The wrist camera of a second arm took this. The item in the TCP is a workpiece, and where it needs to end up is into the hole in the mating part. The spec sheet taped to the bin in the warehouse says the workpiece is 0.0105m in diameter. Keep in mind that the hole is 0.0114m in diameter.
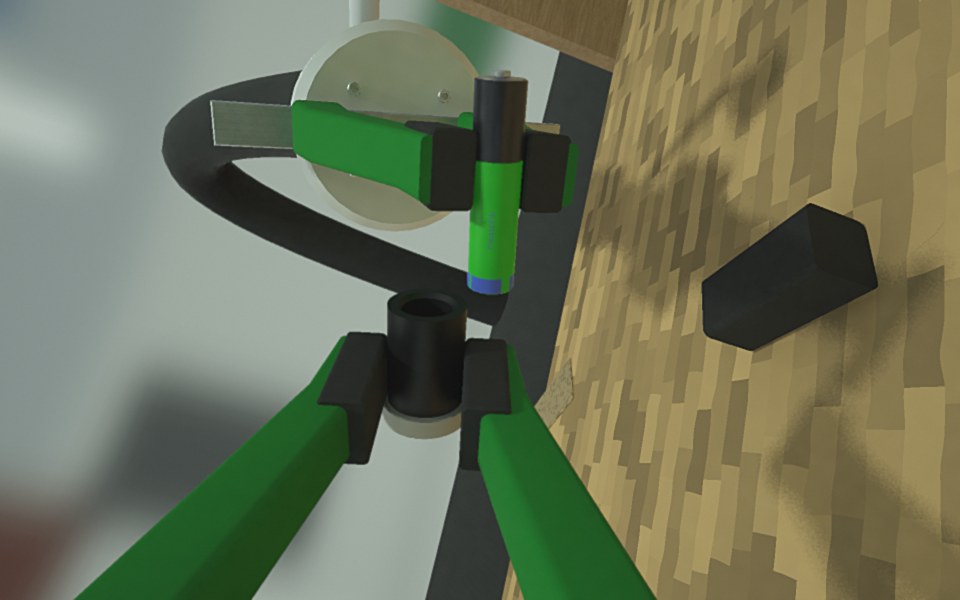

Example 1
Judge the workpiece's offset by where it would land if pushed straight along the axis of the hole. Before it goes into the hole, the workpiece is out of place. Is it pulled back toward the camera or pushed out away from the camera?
Pushed out
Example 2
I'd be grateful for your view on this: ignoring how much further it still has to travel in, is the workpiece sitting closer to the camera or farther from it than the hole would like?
farther
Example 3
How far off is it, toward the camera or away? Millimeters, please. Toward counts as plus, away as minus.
-5 mm
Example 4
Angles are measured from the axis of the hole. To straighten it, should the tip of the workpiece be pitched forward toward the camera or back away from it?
The tip should be pitched forward toward the camera.
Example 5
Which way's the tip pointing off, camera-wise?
Away from the camera.
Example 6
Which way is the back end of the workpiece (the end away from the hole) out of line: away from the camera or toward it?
Toward it
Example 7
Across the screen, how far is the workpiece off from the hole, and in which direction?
14 mm to the right
